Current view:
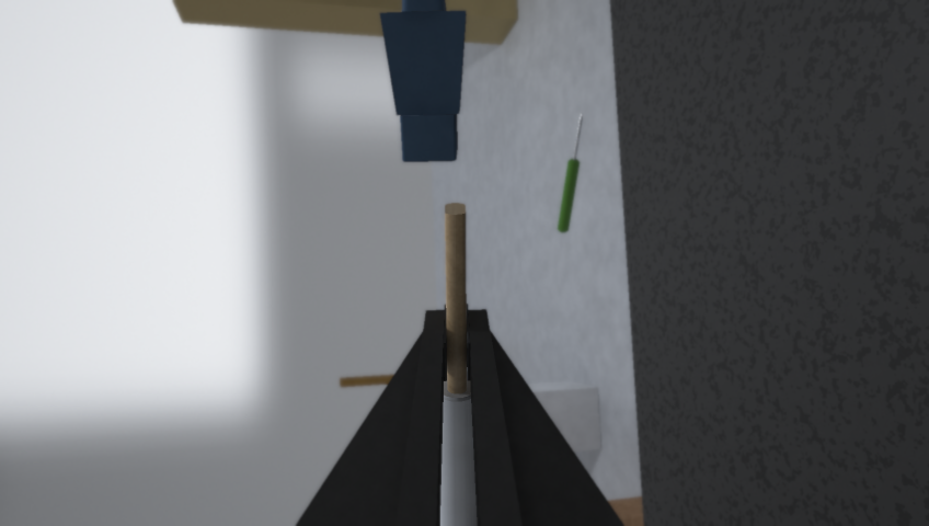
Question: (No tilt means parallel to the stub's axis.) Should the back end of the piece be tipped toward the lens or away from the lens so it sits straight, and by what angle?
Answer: Away from the lens, 2°
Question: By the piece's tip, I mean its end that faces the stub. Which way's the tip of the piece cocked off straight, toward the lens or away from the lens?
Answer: Away
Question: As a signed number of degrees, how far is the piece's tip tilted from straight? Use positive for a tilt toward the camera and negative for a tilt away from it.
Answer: -2°
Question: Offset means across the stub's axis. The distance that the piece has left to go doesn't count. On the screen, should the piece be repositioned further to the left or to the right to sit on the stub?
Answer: It should be repositioned further to the right.
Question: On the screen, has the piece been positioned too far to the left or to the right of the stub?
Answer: It has been positioned too far to the left.
